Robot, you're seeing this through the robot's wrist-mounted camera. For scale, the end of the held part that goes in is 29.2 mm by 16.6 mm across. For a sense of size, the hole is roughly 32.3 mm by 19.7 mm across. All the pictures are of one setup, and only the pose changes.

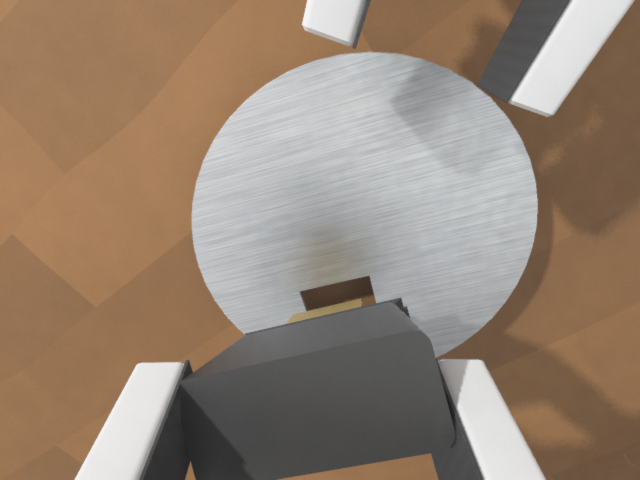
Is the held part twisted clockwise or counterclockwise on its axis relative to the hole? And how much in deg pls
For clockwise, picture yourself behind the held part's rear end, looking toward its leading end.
Counterclockwise, 1°
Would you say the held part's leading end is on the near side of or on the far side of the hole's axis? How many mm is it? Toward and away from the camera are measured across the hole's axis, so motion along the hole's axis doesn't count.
Far side, 2.0 mm
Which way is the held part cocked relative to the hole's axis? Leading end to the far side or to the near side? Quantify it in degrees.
Far side, 21°
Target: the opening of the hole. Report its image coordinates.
(339,301)
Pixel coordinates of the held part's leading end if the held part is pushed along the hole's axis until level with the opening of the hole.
(331,305)

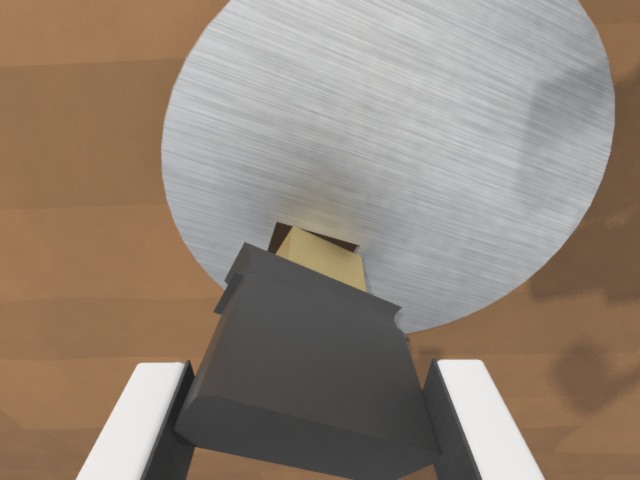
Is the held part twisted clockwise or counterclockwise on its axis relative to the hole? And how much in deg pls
Clockwise, 10°
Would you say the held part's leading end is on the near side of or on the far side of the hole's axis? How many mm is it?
Far side, 0.8 mm
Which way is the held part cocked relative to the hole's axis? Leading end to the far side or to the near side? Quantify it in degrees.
0°
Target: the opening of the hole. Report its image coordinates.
(311,253)
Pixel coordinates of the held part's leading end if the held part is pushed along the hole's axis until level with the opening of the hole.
(317,255)
